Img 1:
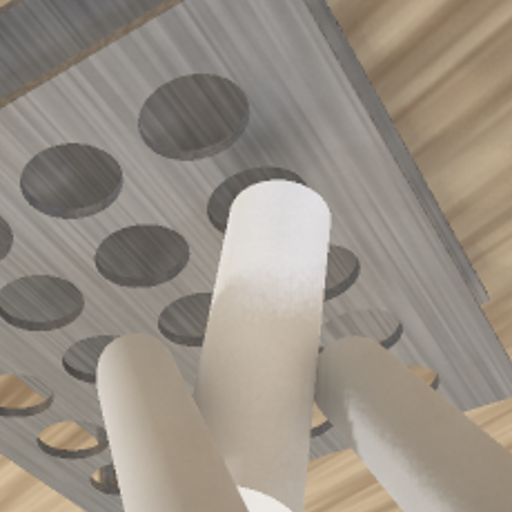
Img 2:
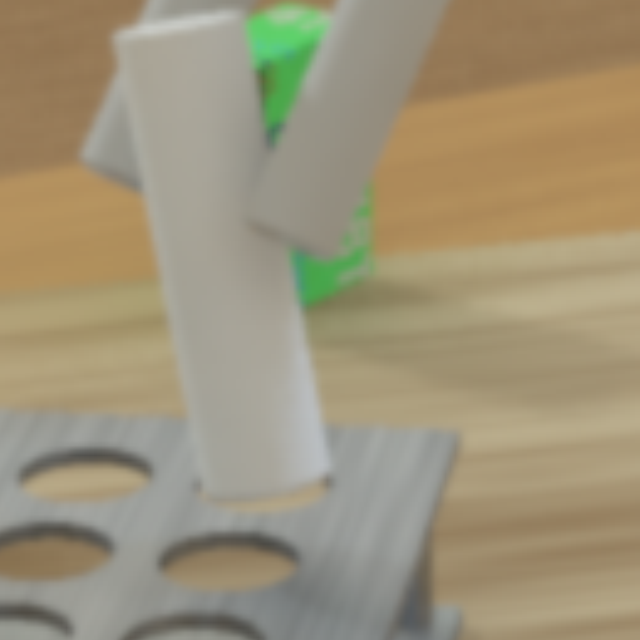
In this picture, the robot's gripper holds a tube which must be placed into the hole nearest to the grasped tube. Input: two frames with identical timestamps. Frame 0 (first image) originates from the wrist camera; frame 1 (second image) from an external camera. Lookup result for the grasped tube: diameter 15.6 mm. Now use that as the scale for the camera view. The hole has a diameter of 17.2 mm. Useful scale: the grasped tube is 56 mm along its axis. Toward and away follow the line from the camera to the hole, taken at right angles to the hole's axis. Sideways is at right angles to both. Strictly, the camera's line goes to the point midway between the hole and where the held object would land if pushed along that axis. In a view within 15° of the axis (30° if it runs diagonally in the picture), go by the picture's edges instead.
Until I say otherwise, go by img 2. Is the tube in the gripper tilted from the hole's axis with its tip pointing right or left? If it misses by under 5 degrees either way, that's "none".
Right

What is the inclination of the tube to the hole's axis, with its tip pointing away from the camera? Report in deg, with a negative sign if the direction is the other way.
-13.7

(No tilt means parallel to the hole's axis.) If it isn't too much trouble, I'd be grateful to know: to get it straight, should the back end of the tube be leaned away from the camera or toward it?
Toward

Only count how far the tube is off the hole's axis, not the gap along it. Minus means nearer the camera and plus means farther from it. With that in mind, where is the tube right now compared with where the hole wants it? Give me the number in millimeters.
+3.0 mm

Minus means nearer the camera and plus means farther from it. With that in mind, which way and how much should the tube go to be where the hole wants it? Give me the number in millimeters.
-3.0 mm
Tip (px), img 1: (280, 214)
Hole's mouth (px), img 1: (258, 204)
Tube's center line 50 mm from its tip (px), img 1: (240, 477)
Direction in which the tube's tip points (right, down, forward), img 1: [0.28, -0.70, 0.65]
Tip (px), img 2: (267, 487)
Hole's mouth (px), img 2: (229, 560)
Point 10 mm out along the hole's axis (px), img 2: (226, 485)
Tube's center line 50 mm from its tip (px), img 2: (188, 77)
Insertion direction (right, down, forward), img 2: [0.00, 0.89, 0.45]
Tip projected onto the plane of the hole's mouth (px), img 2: (270, 548)
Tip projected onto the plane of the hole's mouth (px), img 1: (271, 179)
